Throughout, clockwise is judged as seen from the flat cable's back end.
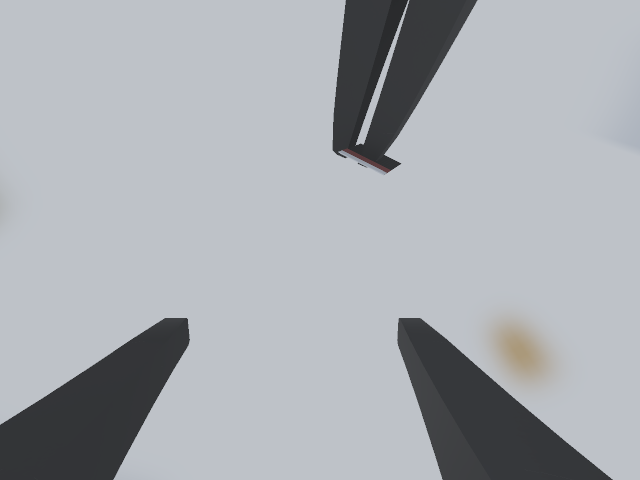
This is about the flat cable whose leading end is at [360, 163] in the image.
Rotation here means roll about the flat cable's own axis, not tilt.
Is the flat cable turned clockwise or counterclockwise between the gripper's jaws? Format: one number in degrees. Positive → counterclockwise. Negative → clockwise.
3
